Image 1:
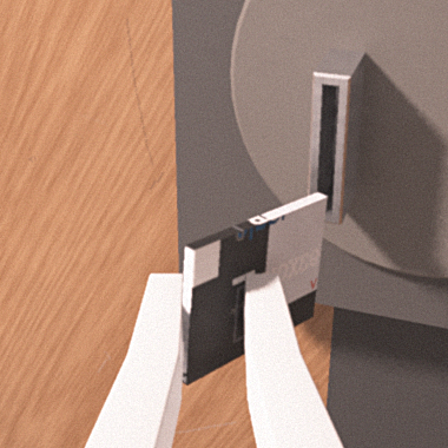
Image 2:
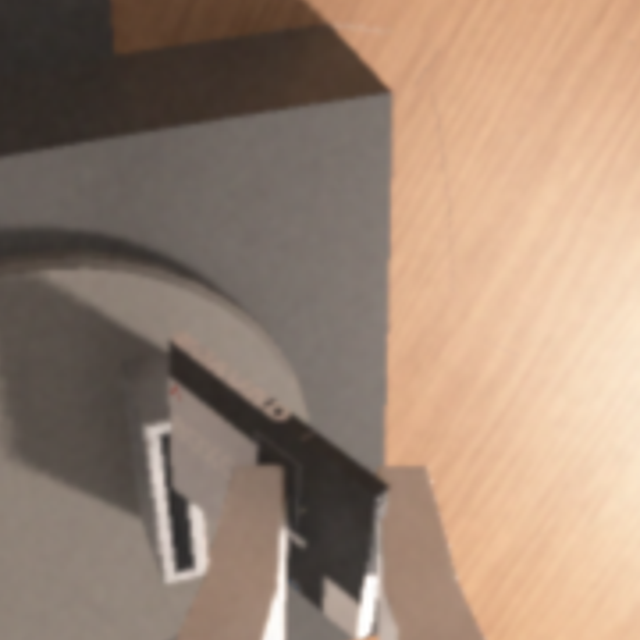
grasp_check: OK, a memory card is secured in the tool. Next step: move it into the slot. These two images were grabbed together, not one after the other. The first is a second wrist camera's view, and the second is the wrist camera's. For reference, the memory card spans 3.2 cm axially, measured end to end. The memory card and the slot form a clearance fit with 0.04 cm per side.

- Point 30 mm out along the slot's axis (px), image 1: [281, 236]
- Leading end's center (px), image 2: [175, 411]
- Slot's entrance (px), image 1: [327, 152]
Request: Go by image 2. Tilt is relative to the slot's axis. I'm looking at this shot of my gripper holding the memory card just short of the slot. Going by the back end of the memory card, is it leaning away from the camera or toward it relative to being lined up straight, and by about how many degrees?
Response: Away from the camera, 11°
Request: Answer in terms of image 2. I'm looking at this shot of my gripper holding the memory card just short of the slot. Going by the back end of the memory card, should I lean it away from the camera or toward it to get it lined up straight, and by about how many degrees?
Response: Toward the camera, 11°
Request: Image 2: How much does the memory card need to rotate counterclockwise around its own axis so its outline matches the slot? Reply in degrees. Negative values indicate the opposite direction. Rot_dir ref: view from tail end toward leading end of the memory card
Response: +1
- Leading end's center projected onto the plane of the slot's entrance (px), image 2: [167, 390]
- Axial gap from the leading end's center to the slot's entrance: 4 mm
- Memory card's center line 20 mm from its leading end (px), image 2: [293, 505]
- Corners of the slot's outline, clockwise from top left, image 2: [158, 433], [182, 428], [196, 569], [174, 574]
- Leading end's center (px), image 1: [316, 255]
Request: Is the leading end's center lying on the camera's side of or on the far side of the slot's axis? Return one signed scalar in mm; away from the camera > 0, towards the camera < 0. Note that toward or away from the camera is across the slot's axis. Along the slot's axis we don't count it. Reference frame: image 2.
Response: -18
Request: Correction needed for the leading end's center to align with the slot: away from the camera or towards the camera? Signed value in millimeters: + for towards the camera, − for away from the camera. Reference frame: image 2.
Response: -18
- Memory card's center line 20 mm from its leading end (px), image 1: [239, 292]
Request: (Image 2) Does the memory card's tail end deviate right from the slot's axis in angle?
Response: Yes
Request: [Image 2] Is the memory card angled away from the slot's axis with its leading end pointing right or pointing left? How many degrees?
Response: Left, 24 deg
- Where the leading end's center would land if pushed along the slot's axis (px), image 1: [321, 244]
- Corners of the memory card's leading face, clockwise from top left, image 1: [318, 192], [327, 196], [314, 316], [305, 311]
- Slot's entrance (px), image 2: [178, 505]
